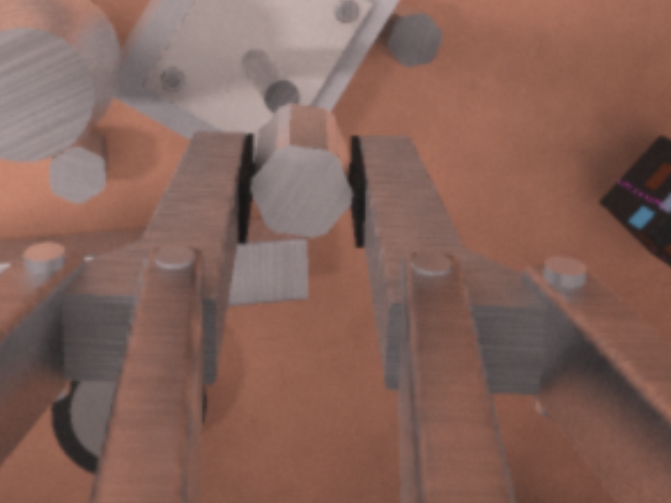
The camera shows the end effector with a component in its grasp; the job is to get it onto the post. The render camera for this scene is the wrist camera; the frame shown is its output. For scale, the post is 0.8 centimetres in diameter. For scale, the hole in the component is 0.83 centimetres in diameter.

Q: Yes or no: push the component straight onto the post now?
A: No. Swing the component's back end 10.9° to the right and 4.7° toward the top of the picture, pivoting on its leading end. Shift the component 0.9 mm to the right and 2.7 mm toward the top of the picture. Then push it straight on.
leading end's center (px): [301, 143]
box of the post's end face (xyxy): [264, 80, 299, 115]
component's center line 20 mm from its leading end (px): [301, 185]
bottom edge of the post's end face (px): [282, 115]
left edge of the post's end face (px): [264, 98]
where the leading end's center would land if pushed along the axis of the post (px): [278, 110]
